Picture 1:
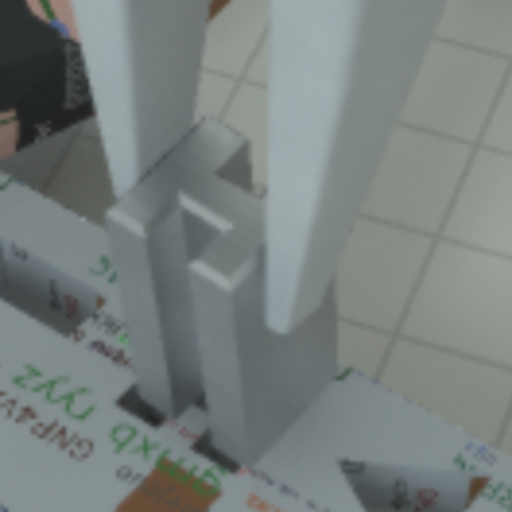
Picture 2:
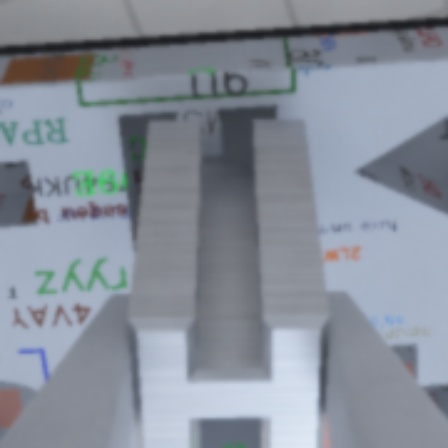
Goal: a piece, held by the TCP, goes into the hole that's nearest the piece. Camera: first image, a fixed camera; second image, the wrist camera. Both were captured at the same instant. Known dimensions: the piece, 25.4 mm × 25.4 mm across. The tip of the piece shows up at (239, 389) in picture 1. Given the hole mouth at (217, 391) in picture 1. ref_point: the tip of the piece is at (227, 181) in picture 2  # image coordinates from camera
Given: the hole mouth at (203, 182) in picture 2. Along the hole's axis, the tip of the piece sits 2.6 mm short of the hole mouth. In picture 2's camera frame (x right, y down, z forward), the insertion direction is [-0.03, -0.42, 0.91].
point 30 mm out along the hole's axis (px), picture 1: (217, 278)
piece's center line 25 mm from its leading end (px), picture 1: (230, 306)
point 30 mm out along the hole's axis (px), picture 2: (200, 269)
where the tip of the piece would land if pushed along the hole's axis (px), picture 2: (227, 175)
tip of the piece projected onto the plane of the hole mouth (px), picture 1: (239, 399)
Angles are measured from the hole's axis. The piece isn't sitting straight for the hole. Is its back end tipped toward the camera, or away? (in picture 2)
Away
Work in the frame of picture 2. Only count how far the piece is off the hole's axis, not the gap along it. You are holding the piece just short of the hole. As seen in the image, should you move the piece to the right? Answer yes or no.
No
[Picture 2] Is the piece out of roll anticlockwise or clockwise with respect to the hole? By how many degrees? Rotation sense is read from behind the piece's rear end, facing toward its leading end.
3° clockwise
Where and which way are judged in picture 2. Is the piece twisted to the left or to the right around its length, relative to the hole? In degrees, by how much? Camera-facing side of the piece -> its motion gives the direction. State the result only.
3° right
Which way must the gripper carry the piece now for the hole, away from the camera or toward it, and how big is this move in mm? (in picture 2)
Away from the camera, 1 mm.
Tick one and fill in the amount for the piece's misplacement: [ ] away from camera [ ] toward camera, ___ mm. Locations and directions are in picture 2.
Toward camera, 1 mm
